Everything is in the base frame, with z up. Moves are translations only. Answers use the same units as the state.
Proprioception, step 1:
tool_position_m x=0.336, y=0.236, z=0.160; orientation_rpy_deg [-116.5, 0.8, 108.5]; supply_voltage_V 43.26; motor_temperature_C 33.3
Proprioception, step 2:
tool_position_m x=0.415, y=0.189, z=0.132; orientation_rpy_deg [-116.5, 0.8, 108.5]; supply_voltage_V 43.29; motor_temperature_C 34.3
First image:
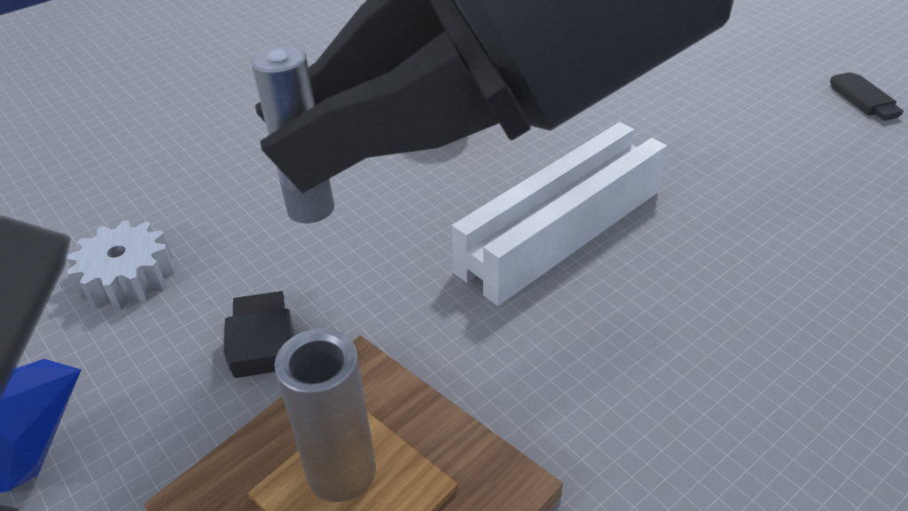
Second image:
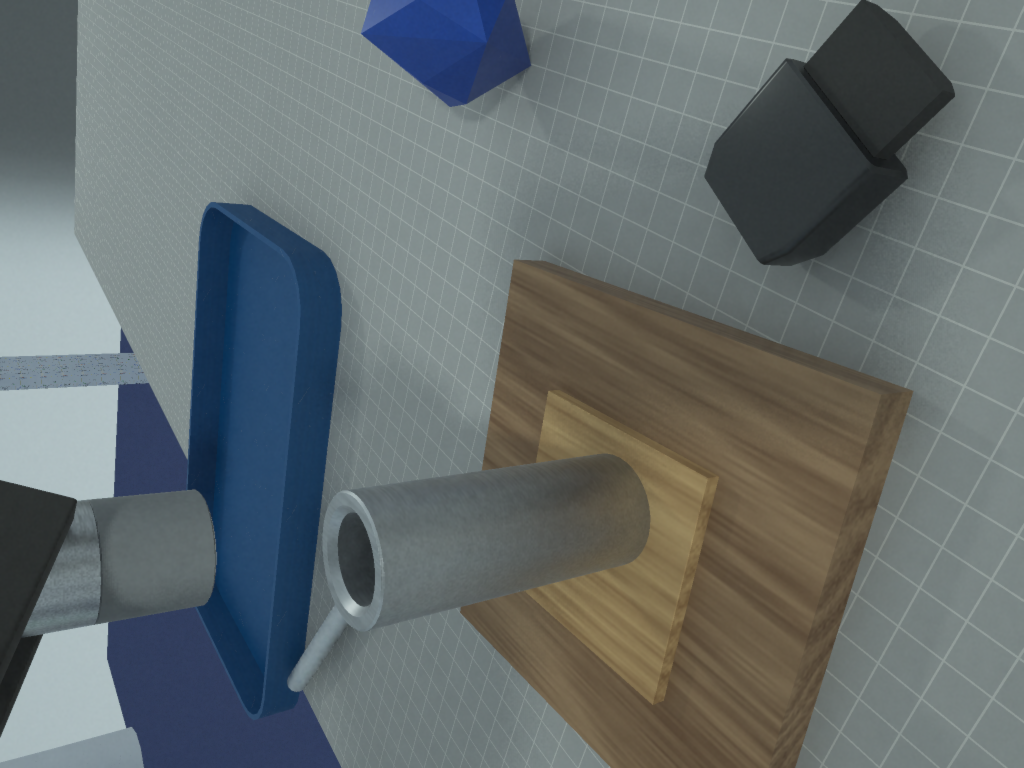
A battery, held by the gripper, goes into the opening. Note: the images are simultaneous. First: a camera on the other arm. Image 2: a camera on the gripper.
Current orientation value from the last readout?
[-116.5, 0.8, 108.5]

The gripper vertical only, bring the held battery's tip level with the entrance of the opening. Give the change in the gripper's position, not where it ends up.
x=0.000, y=0.000, z=-0.033

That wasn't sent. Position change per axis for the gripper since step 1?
x=0.079, y=-0.047, z=-0.028

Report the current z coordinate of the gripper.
0.132 m

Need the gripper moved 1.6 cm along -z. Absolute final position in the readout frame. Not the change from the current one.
x=0.415, y=0.189, z=0.116
